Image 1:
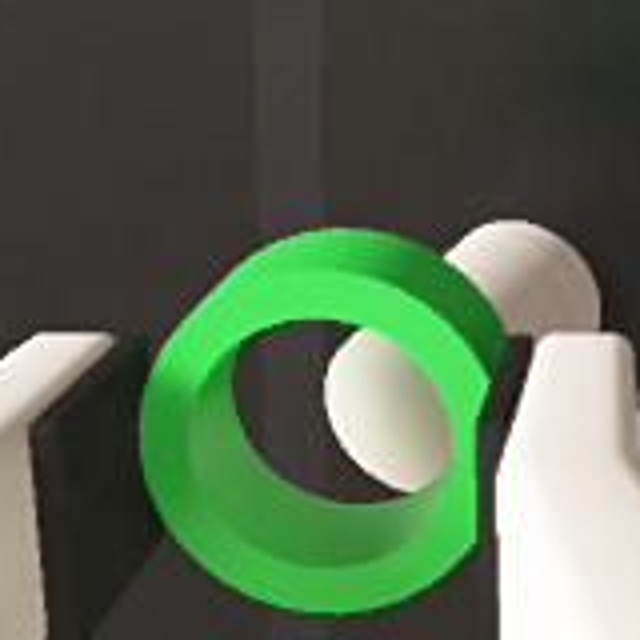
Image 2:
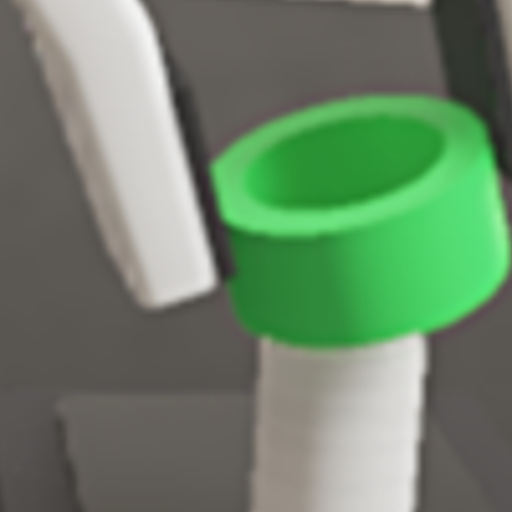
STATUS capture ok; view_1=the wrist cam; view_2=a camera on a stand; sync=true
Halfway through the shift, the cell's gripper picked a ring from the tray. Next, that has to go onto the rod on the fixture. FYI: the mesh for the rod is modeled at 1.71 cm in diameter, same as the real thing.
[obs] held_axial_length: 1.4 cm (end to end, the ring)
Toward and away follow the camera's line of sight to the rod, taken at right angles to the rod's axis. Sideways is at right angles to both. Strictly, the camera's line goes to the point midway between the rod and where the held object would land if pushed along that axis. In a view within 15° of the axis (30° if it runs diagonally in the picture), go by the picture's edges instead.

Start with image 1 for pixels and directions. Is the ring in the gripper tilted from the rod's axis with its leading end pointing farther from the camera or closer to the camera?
farther
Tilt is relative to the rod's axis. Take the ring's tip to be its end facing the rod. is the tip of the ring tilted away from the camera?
yes
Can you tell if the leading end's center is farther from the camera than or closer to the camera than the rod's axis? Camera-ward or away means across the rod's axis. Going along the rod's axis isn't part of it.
closer
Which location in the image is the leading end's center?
(354, 390)
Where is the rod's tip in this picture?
(409, 412)
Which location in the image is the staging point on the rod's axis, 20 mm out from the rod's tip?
(298, 523)
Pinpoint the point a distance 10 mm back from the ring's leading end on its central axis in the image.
(330, 429)
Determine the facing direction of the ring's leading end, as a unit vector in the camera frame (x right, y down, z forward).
[0.00, -0.25, 0.97]
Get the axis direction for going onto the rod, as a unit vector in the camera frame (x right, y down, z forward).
[0.31, -0.38, 0.87]
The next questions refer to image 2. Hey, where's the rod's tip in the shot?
(342, 338)
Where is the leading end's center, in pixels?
(369, 278)
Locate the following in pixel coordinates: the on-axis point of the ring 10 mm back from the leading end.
(350, 193)
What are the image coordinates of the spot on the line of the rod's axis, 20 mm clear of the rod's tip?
(354, 154)
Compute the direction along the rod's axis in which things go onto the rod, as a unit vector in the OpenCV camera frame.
[-0.04, 0.96, 0.29]
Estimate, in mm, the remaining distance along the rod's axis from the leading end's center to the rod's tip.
8 mm
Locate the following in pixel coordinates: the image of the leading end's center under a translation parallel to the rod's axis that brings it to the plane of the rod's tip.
(364, 355)
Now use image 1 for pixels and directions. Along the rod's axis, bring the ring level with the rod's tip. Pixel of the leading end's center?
(398, 349)
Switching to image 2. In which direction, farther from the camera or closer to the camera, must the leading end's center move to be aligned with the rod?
farther
